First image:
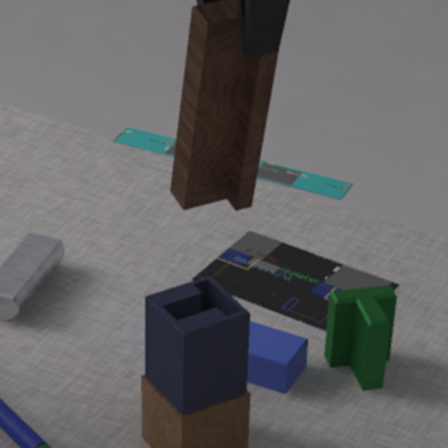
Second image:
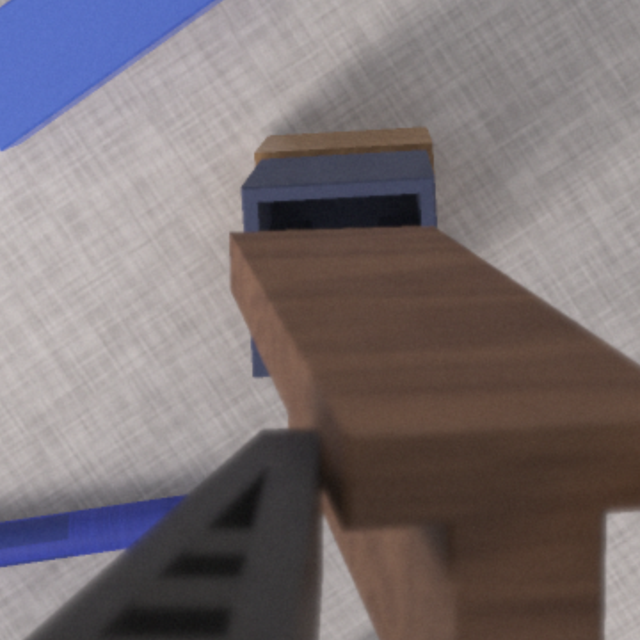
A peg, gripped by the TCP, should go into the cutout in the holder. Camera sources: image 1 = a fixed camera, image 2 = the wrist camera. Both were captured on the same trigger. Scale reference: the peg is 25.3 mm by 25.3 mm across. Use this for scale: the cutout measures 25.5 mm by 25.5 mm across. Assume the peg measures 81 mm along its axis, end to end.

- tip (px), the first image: [206, 194]
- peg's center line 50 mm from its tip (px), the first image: [222, 85]

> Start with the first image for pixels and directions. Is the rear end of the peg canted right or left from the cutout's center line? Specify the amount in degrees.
right, 5 degrees

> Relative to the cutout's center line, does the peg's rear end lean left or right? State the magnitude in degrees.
right, 5 degrees
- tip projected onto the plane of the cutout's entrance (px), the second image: [342, 258]
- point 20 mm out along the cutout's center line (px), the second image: [339, 305]

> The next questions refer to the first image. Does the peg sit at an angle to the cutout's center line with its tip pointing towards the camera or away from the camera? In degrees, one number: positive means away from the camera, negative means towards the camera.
+10

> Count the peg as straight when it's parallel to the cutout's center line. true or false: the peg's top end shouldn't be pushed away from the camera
false
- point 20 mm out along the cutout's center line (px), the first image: [198, 261]

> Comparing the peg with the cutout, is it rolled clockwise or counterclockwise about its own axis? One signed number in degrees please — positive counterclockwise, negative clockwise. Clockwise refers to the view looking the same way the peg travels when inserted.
-3
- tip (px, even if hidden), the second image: [332, 330]
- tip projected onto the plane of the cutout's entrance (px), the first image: [204, 301]
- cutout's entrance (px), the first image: [197, 304]

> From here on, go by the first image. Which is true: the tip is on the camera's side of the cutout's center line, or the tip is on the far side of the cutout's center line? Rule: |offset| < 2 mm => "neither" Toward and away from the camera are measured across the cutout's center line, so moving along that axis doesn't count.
neither
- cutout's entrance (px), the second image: [343, 278]
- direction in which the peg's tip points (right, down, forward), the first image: [-0.13, 0.62, 0.77]
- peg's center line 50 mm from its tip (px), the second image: [424, 457]

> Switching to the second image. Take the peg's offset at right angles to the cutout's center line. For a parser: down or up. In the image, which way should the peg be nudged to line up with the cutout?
down

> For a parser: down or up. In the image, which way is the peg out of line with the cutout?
up

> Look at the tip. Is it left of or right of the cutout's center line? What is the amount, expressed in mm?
left, 0.1 mm

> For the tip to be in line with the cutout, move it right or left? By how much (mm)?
right, 0.1 mm

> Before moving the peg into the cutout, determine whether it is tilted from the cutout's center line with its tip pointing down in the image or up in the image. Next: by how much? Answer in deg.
0 degrees
